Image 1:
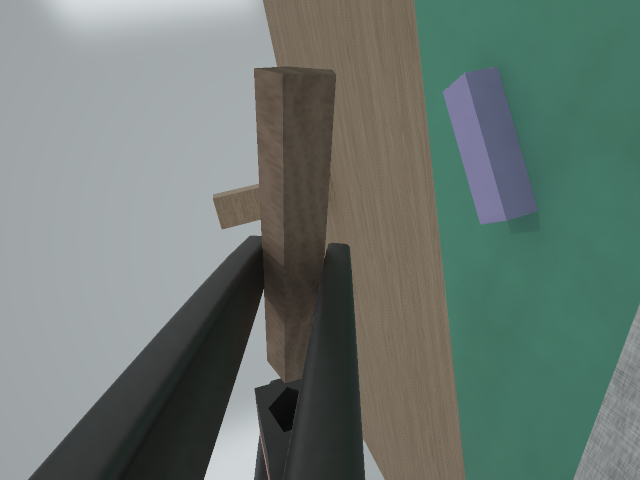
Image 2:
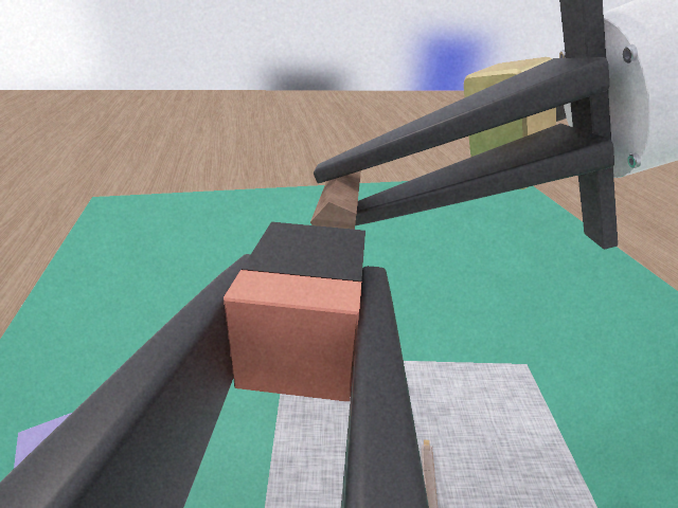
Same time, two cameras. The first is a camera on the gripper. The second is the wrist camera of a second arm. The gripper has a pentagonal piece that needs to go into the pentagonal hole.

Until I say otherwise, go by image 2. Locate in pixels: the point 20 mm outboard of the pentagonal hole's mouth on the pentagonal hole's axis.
[326, 234]
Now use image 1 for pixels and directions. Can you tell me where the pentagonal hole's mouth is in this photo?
[293, 408]
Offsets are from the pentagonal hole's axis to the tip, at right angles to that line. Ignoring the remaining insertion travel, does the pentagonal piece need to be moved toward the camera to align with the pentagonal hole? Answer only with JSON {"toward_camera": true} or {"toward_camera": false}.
{"toward_camera": false}
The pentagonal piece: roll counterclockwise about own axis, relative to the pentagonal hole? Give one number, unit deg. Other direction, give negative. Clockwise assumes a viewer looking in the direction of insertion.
2
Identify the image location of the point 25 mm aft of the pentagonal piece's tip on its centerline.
[295, 300]
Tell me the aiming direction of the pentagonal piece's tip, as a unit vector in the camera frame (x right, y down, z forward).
[-0.05, 0.86, 0.51]
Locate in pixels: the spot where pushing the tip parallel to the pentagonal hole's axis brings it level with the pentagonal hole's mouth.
[295, 413]
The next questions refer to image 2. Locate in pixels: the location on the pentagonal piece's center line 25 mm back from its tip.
[340, 201]
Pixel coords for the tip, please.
[334, 225]
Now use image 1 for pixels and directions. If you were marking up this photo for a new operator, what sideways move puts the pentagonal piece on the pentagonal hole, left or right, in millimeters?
Left, 0.8 mm
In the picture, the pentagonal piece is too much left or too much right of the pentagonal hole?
Too much right
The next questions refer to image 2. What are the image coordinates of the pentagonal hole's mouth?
[316, 265]
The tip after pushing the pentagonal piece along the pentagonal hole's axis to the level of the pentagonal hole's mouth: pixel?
[324, 266]
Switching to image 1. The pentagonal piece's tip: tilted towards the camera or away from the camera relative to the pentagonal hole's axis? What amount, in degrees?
1 degree towards
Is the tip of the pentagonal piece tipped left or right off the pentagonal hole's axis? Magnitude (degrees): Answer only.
1 degree left
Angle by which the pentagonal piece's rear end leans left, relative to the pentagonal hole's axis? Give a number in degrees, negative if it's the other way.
-1
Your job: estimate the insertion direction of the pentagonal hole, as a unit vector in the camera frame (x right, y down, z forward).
[-0.02, 0.85, 0.53]
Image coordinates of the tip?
[294, 360]
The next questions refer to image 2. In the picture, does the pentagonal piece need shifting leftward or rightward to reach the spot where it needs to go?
It needs shifting leftward.
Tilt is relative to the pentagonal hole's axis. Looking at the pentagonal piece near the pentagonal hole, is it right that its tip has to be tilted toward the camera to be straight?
No
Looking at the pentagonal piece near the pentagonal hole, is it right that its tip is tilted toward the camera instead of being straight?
Yes
